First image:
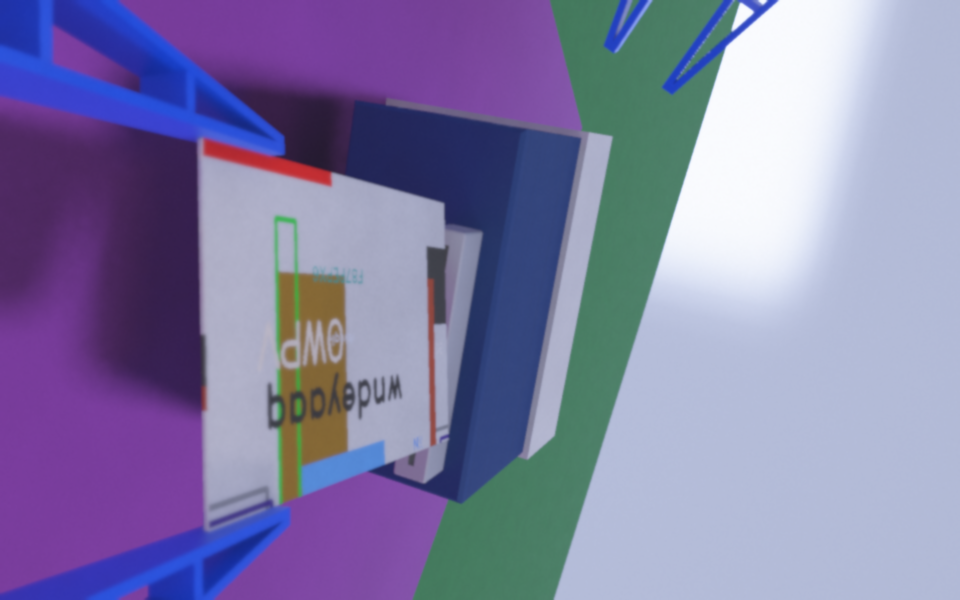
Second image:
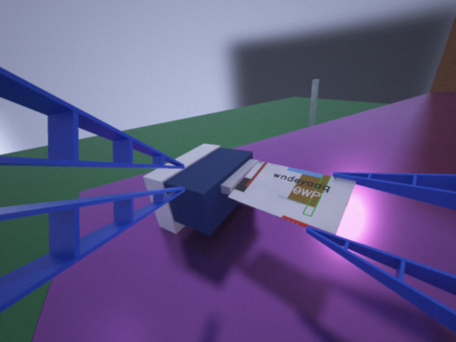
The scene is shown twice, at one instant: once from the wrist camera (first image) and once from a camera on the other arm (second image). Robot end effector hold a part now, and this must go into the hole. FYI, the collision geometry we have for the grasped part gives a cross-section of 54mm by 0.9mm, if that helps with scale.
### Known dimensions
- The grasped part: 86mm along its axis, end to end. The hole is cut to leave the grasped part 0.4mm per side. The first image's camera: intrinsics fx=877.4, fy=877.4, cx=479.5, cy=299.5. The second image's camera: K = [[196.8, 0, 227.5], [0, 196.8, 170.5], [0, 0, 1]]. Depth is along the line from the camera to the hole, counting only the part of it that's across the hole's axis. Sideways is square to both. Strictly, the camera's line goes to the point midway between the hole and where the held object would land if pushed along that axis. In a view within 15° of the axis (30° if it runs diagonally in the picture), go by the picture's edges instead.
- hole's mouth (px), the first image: x=427, y=358
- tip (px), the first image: x=444, y=321
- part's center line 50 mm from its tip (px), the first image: x=334, y=327
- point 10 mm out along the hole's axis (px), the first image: x=408, y=366
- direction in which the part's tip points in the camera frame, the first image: [0.35, 0.00, 0.94]
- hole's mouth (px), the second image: x=246, y=176
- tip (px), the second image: x=244, y=177
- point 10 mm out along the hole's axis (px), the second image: x=255, y=177
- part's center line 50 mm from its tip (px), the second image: x=295, y=192
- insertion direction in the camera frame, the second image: [-0.85, -0.16, 0.51]
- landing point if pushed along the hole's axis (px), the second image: x=241, y=177
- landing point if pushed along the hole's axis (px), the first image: x=451, y=319
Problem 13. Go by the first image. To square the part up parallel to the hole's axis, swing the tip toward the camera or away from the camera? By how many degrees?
toward, 5°
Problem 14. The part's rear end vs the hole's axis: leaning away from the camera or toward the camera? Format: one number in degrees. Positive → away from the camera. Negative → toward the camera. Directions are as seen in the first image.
-5
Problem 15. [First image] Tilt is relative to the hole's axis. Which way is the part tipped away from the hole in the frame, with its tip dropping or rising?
dropping
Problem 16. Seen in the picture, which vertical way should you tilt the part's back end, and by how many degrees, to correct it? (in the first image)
Down, 6°
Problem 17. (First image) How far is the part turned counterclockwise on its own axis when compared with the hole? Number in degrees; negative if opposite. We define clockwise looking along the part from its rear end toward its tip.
14
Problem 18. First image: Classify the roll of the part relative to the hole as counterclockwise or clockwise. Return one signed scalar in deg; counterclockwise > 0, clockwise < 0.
14
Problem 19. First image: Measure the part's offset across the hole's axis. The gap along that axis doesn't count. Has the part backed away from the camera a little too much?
No
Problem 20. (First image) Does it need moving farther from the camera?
Yes.
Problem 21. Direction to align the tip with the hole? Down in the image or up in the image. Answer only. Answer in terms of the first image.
down
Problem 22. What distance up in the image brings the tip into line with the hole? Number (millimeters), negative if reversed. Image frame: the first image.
-6
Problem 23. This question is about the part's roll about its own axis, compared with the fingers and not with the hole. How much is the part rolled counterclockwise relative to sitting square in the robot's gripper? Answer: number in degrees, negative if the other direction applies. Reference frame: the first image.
0
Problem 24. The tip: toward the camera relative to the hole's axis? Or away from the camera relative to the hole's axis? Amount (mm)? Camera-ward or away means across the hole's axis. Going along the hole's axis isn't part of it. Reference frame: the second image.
toward, 11 mm
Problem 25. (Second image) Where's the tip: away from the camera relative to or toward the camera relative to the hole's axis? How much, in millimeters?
toward, 11 mm
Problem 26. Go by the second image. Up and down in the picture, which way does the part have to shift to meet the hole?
Up
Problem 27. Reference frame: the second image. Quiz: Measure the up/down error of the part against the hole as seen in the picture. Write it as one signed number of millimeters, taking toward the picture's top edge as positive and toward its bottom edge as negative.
-2 mm
